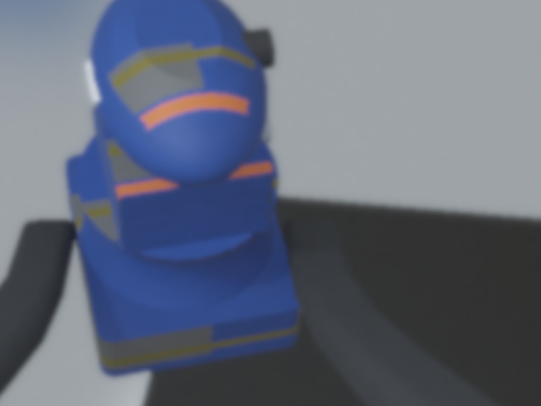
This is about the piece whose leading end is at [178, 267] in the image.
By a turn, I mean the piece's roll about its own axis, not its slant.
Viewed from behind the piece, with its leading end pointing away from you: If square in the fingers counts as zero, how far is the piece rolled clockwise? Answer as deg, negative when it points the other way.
-12

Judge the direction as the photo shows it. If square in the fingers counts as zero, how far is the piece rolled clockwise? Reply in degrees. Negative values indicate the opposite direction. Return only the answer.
-12

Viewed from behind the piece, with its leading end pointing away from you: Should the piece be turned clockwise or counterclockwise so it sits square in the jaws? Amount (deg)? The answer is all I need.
12° clockwise
